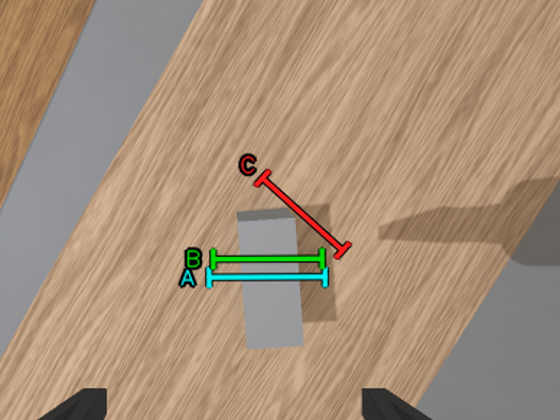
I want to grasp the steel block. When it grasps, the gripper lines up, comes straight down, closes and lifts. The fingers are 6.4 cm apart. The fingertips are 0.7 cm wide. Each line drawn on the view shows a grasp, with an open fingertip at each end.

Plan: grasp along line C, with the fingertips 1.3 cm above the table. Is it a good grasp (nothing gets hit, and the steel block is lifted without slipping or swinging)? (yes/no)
no
